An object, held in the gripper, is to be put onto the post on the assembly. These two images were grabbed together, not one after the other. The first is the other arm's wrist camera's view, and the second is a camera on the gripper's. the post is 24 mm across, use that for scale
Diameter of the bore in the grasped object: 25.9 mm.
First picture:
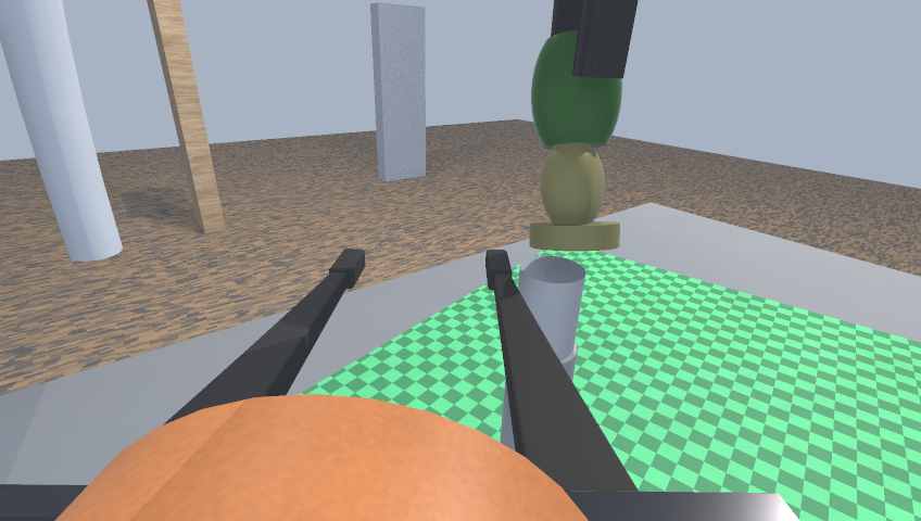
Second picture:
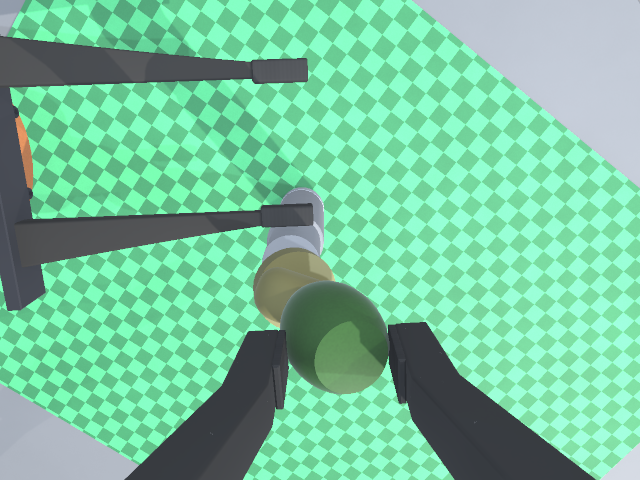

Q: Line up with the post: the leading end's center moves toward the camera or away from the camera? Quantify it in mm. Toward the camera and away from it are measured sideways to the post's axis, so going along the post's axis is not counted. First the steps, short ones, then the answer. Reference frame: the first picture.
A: The first picture: leading end at [573, 246], post at [552, 268]
The second picture: leading end at [292, 285], post at [290, 263]
Let g be the gap along the axis, d the offset away from the first picture's camera, and s the offset to the right in the first picture
s ≈ 6.4 mm
In the first picture it looks 9.0 mm out along the axis: 0.91 g + 0.42 d - 0.01 s = 9.0
In the second picture it looks 2.3 mm across the axis (right is positive): 1.0 d = 2.3
Solving: g = 8.9 mm, d = 2.3 mm
Answer: Toward, 2.3 mm
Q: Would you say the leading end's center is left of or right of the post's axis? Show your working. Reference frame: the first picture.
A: Leading end at [573, 246], post at [552, 268]
Gap along the axis ≈ 8.9 mm
Pushed straight on, it lands at [570, 268]
Its miss has a component of 17.6 px right
Scale that way ≈ 2.76 px/mm
Offset = 17.6 / 2.76 = 6.4 mm
Answer: Right
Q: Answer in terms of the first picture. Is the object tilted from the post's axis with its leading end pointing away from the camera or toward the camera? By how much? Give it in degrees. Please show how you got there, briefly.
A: If it were straight, the object would be seen about 68° from end-on
It's seen about 84° from end-on
Its back end leans 84 - 68 = 16° away from the camera, so its leading end points toward the camera
Answer: Toward, 16 degrees
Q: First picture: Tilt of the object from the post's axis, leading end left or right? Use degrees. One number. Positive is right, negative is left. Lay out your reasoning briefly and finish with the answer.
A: Leading end at [573, 246]
50 mm back along its center line: [575, 103]
If it were straight, that would be at [594, 100]
The difference has a component of 18.5 px left
At about 3.09 px/mm, that's 18.5 / 3.09 = 6.0 mm
Its back end leans asin(6.0 / 50) = 7° that way, so its leading end points right
Answer: 7
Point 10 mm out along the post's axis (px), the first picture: [555, 243]
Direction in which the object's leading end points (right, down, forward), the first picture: [0.02, 0.99, 0.13]
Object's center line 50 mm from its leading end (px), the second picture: [329, 330]
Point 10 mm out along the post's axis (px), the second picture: [289, 270]
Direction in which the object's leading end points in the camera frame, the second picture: [-0.27, -0.20, 0.94]
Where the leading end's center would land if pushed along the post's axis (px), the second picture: [293, 278]
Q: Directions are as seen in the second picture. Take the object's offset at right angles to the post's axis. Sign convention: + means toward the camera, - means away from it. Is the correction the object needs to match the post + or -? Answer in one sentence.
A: The correction is +.
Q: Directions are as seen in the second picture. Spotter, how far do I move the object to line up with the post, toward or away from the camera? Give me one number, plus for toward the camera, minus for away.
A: +6.4 mm
